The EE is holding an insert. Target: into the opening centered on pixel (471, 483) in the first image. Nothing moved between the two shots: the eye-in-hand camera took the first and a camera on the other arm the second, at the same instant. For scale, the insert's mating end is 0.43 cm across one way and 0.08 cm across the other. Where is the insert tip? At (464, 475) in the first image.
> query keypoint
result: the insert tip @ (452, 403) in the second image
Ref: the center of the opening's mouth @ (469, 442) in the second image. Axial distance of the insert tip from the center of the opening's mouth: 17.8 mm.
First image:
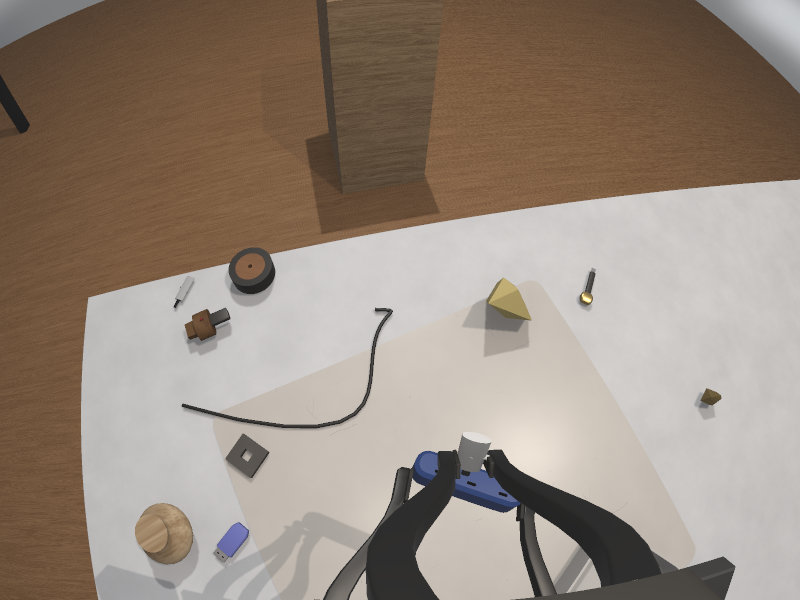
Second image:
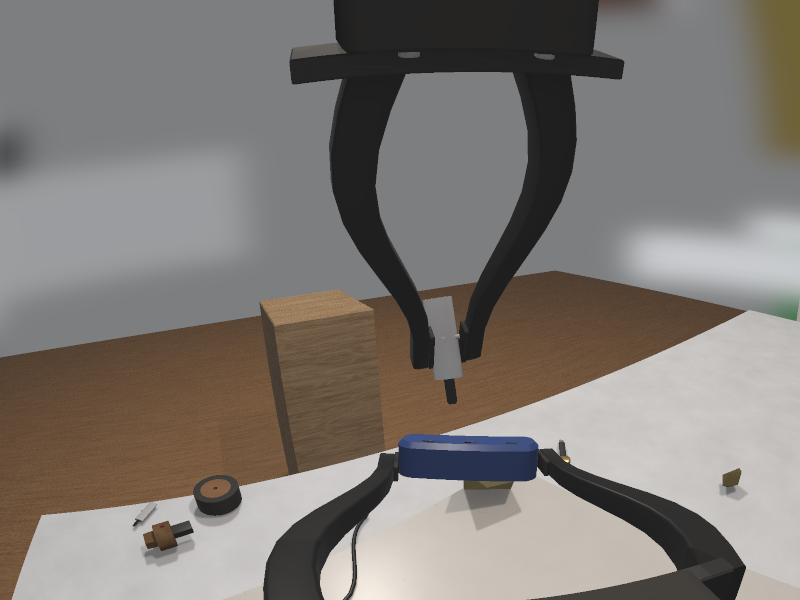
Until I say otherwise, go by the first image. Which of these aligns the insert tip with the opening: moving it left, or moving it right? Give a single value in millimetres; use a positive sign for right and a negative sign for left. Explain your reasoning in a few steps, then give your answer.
Tip at (464, 475), opening at (471, 483)
Gap along the axis ≈ 17.8 mm
Pushed straight in, it lands at (456, 485)
Its miss has a component of 15.4 px left
Scale that way ≈ 1.9 px/mm
Offset = 15.4 / 1.9 = 8.1 mm
Answer: 8.1

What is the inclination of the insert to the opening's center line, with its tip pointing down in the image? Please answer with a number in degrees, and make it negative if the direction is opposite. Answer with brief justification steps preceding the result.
Tip at (464, 475)
30 mm back along its center line: (472, 451)
If it were straight, that would be at (482, 454)
The difference has a component of 3.4 px up in the image
At about 2.25 px/mm, that's 3.4 / 2.25 = 1.5 mm
Its back end leans asin(1.5 / 30) = 3° that way, so its tip points down in the image
Answer: 3

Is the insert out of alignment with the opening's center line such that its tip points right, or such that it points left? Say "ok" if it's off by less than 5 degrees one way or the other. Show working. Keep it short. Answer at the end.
Tip at (464, 475)
30 mm back along its center line: (472, 451)
If it were straight, that would be at (482, 454)
The difference has a component of 9.6 px left
At about 2.32 px/mm, that's 9.6 / 2.32 = 4.1 mm
Its back end leans asin(4.1 / 30) = 8° that way, so its tip points right
Answer: Right
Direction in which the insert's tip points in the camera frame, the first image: [0.01, 0.67, 0.74]
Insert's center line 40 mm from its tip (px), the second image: (438, 307)
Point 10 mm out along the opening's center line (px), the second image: (470, 420)
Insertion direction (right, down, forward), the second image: [0.01, 1.00, 0.02]
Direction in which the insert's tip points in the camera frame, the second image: [0.15, 0.99, 0.00]
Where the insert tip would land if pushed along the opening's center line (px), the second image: (451, 444)
